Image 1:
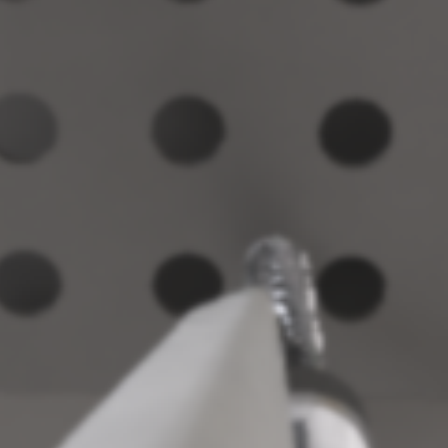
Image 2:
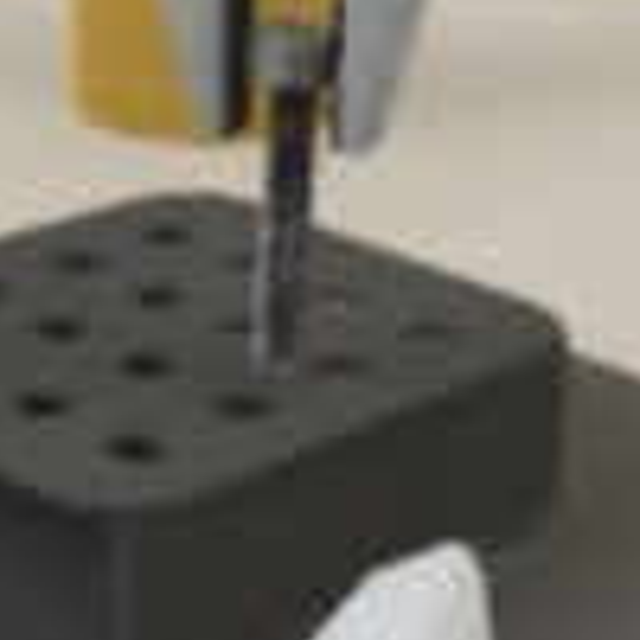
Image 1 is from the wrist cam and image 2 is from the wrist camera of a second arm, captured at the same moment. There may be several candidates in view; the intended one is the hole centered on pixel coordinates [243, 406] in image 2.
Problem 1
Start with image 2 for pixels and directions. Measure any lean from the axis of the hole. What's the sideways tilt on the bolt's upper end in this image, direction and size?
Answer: Right, 2°
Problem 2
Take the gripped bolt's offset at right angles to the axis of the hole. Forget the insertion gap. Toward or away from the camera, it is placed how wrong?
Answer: Too far away from the camera
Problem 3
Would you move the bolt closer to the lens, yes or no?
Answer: Yes
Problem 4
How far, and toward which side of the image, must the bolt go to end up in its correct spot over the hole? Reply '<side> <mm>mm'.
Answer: left 3.7mm
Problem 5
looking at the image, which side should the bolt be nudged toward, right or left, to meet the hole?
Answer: left
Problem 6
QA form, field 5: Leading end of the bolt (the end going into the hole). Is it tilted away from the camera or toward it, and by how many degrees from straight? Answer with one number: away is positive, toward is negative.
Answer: -2°
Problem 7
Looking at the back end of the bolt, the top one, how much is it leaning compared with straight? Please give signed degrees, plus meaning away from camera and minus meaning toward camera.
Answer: +2°
